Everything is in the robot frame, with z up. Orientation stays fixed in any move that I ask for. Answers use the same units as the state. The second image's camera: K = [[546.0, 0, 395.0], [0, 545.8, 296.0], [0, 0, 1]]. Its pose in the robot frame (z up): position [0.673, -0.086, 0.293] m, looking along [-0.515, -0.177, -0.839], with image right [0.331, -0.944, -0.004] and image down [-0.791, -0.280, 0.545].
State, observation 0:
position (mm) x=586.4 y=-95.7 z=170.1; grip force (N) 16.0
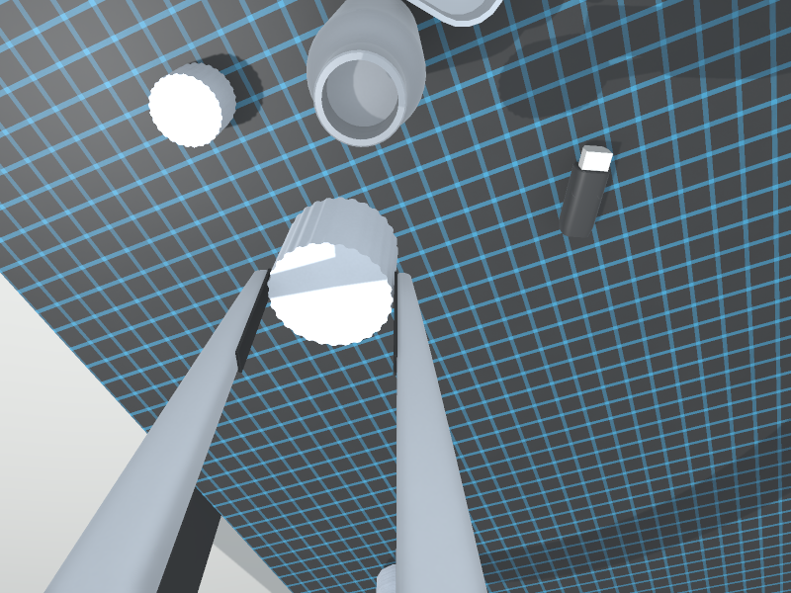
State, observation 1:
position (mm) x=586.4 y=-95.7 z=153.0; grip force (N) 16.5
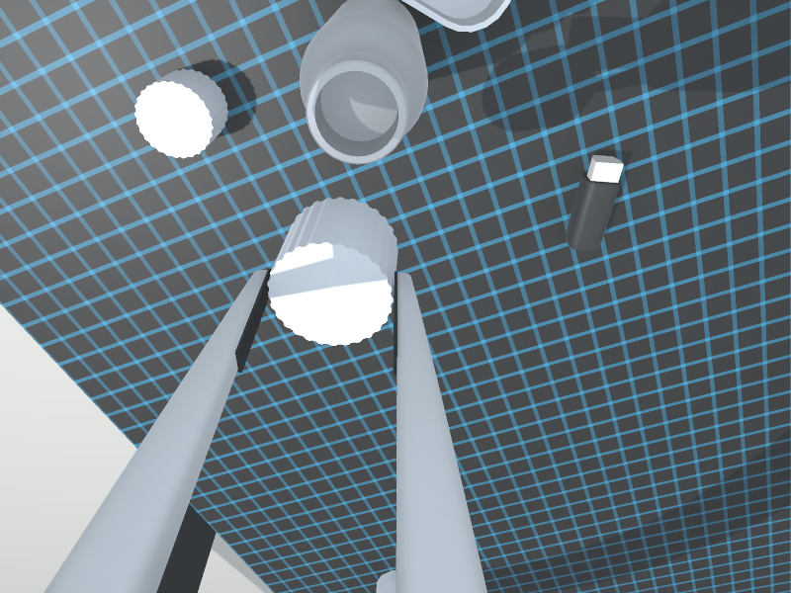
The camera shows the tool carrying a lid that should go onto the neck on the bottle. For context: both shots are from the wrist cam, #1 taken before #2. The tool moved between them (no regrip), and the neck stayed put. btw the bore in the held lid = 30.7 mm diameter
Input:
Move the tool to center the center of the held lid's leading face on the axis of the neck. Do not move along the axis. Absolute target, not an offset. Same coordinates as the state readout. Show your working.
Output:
Now at x=586.4 y=-95.7 z=153.0
Move by x=42.1 y=8.5 z=0.0
x: 586.4 + 42.1 = 628.5
y: -95.7 + 8.5 = -87.2
z: 153.0 + 0.0 = 153.0
Answer: x=628.5 y=-87.2 z=153.0
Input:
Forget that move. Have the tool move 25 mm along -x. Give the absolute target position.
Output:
x=561.4 y=-95.7 z=153.0
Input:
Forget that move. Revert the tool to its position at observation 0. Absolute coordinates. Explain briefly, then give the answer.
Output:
Now at x=586.4 y=-95.7 z=153.0
Move by x=0.0 y=0.0 z=17.1
x: 586.4 + 0.0 = 586.4
y: -95.7 + 0.0 = -95.7
z: 153.0 + 17.1 = 170.1
Answer: x=586.4 y=-95.7 z=170.1
